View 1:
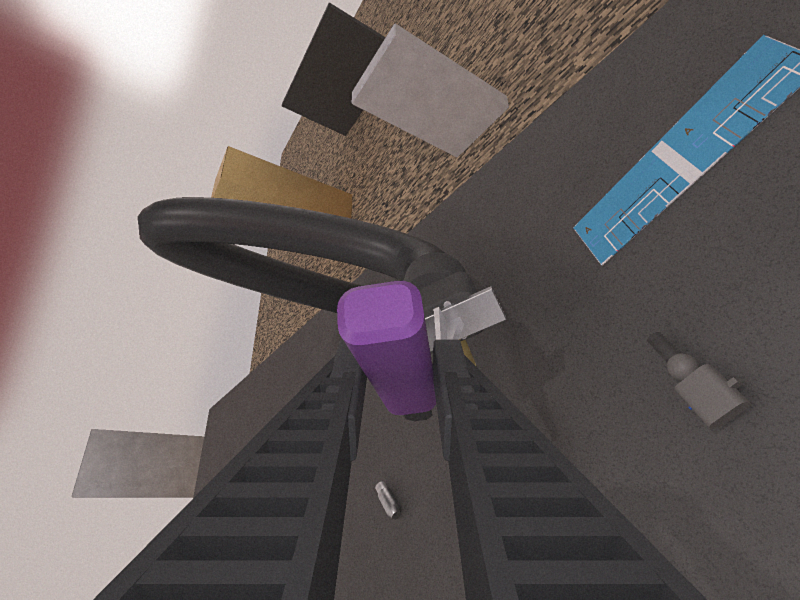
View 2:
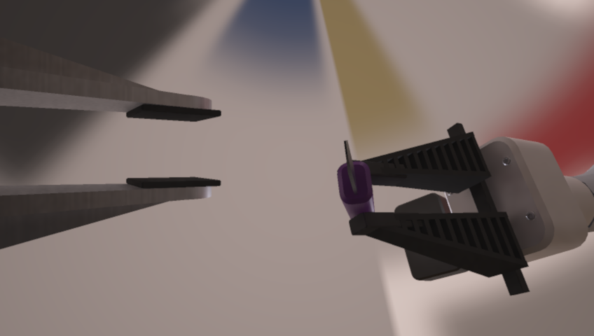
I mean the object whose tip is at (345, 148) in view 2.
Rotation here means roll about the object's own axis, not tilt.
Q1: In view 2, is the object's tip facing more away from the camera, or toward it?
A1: toward
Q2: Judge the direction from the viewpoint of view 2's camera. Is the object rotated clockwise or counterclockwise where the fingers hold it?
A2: clockwise
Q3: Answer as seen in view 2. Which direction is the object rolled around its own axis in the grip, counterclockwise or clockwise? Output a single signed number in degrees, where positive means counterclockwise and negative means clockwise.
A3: -6
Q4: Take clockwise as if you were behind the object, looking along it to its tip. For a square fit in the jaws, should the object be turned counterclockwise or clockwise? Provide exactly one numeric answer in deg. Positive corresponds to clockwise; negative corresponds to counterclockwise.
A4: 6
